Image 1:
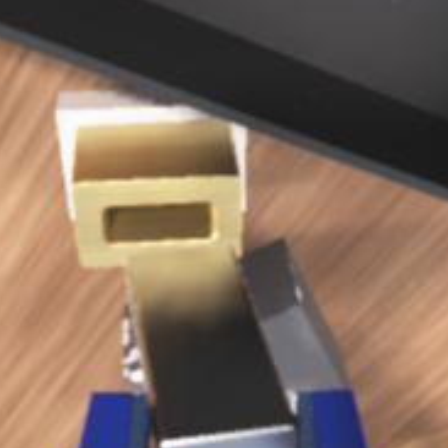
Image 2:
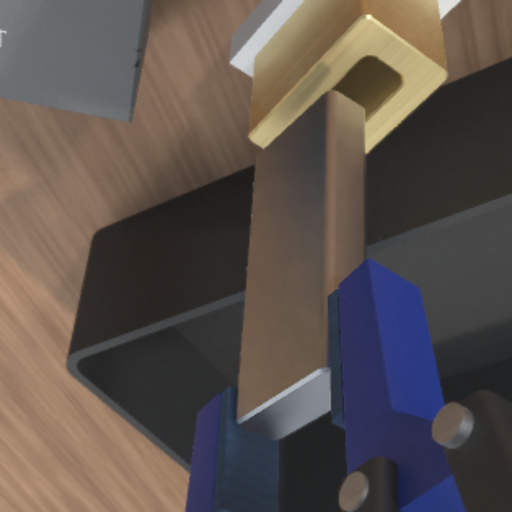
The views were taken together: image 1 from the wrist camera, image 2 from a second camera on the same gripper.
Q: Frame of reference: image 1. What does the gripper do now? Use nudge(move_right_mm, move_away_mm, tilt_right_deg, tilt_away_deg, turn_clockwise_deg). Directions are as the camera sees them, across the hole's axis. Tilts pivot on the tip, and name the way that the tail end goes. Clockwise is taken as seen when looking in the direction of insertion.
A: nudge(-3.8, -5.5, -5, 3, 0)
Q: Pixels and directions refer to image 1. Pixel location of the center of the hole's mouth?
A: (158, 224)
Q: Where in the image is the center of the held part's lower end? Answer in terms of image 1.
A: (180, 267)
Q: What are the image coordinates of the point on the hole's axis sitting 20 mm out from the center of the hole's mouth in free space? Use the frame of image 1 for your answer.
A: (162, 281)
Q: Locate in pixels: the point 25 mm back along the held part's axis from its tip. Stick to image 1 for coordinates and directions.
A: (199, 339)
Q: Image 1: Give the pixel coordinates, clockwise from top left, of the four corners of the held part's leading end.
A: (125, 256), (232, 245), (232, 277), (128, 288)
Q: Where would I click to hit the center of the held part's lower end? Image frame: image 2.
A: (309, 134)
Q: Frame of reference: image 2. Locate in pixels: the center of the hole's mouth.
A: (345, 108)
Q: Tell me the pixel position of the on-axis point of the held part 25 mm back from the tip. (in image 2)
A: (305, 243)
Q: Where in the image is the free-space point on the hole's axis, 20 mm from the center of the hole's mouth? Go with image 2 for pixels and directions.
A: (347, 181)
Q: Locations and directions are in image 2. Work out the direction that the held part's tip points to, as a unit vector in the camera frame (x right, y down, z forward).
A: [0.03, -0.83, 0.55]
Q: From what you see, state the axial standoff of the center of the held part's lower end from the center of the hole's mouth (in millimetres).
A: 7.8
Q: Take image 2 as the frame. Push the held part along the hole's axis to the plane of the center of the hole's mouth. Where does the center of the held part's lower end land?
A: (309, 106)
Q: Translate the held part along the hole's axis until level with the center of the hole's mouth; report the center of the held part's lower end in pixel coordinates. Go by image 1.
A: (178, 245)
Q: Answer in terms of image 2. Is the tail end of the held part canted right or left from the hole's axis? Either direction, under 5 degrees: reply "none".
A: none
